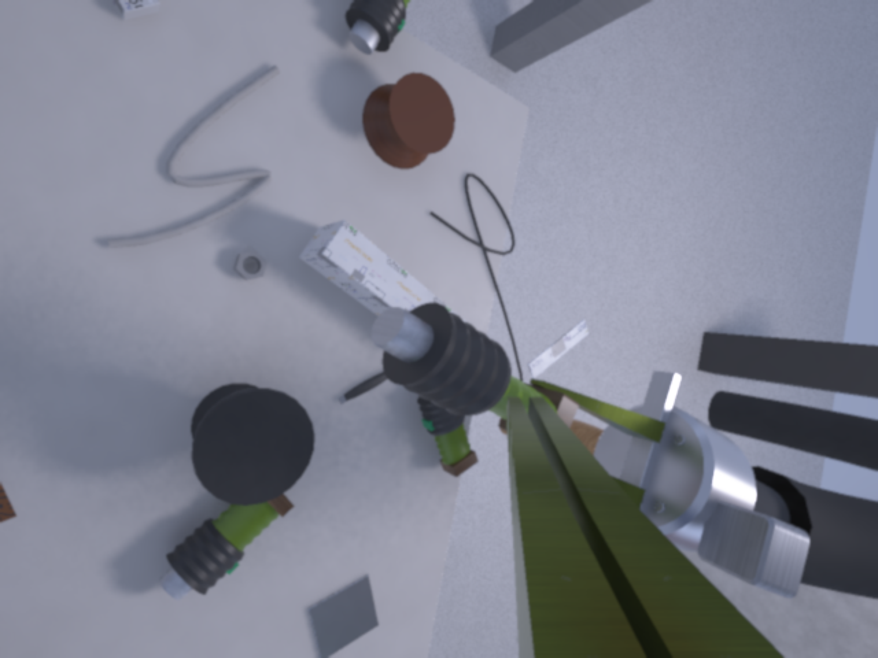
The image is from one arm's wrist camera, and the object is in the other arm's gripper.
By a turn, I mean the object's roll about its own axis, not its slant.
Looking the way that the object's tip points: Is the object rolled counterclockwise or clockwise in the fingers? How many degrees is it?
Counterclockwise, 1 degree
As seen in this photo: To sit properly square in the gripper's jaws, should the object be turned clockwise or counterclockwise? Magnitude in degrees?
Counterclockwise, 1 degree
